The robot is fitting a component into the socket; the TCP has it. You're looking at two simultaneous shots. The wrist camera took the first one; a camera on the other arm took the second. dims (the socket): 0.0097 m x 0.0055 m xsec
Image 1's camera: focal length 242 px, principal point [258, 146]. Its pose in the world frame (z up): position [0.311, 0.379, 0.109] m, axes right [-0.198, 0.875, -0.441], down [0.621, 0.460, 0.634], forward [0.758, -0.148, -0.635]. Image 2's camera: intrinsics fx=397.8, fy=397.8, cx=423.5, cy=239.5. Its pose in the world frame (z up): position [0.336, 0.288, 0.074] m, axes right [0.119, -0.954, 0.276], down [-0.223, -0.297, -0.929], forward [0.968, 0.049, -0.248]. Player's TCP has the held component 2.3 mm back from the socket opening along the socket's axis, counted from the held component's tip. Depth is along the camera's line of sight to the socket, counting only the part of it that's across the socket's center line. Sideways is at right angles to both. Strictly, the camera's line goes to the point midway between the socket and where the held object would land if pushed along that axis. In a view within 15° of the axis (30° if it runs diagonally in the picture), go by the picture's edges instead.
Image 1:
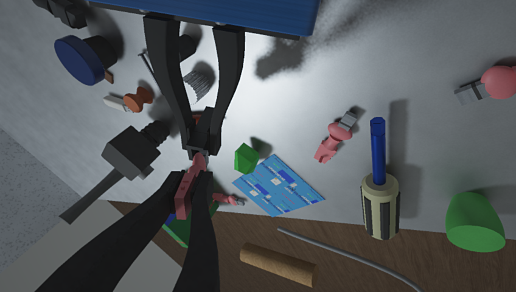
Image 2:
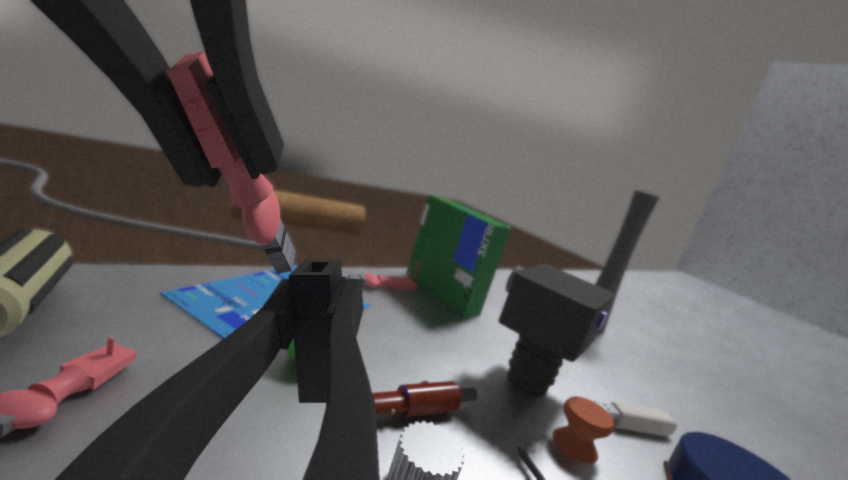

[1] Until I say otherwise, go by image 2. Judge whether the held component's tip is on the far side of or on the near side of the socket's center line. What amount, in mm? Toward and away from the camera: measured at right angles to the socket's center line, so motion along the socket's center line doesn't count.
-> Near side, 1.1 mm
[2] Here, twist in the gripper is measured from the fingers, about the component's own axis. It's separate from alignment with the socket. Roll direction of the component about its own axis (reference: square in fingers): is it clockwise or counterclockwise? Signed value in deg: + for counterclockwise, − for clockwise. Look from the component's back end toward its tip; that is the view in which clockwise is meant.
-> 0
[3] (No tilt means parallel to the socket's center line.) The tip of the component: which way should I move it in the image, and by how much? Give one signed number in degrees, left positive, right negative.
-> 15°
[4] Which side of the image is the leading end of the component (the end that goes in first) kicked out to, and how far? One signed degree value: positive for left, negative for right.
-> -15°
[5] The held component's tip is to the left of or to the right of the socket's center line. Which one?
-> Left
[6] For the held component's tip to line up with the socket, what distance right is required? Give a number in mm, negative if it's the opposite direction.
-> 8.2
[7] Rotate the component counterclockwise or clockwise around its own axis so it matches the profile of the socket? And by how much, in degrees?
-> Clockwise, 6°
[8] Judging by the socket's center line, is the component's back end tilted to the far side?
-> No
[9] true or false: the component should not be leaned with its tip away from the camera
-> true
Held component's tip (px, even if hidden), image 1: [205, 156]
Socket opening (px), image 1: [195, 154]
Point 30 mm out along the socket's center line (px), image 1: [178, 193]
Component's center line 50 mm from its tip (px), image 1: [183, 201]
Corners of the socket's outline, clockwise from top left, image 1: [190, 149], [199, 150], [200, 159], [192, 158]
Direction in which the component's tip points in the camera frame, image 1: [-0.01, -0.37, 0.93]
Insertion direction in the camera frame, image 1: [0.18, -0.73, 0.66]
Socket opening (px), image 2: [316, 266]
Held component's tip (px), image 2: [286, 262]
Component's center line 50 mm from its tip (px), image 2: [201, 89]
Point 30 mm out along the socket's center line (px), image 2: [309, 164]
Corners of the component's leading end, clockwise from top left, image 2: [281, 254], [295, 252], [292, 271], [277, 274]
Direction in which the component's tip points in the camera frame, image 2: [0.13, 0.75, 0.65]
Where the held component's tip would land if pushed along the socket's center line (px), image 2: [287, 270]
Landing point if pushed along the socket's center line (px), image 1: [206, 153]
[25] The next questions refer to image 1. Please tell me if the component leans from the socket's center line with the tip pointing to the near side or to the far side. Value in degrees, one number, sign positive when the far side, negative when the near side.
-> 28
